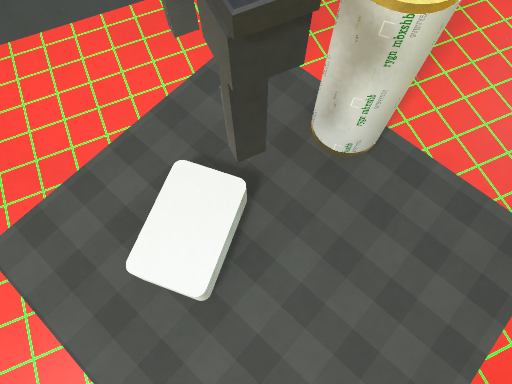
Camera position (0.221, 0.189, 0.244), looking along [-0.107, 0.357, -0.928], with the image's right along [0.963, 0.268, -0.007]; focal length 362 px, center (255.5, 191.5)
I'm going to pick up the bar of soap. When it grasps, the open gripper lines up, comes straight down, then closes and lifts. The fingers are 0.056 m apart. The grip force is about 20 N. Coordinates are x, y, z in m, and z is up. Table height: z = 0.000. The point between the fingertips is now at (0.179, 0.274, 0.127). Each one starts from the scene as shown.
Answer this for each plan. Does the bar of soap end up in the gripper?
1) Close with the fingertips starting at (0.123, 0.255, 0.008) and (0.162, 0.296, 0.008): No
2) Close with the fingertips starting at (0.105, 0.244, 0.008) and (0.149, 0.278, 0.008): No
